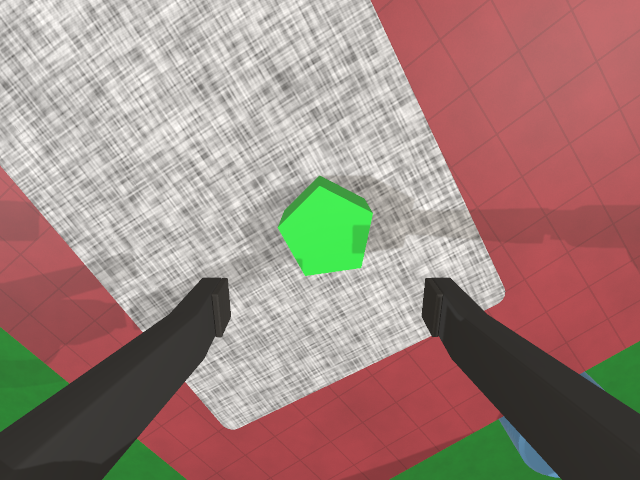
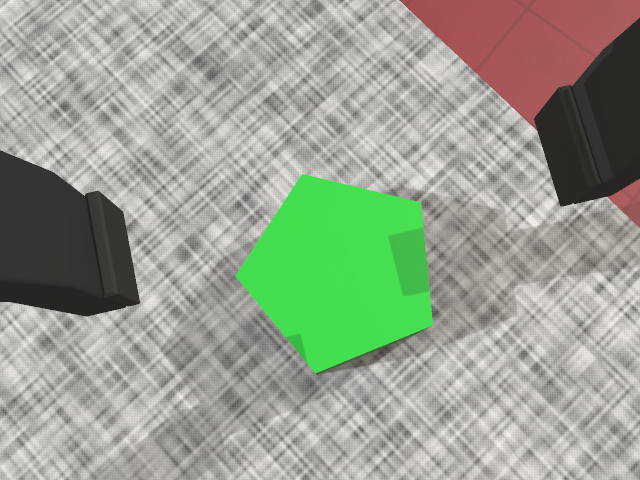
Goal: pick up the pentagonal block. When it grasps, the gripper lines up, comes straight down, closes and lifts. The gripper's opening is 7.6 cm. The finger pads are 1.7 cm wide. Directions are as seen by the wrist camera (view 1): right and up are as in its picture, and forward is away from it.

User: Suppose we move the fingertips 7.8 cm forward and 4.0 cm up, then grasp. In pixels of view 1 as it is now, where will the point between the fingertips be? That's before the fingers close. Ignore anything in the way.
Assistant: (324, 210)

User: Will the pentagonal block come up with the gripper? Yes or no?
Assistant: Yes
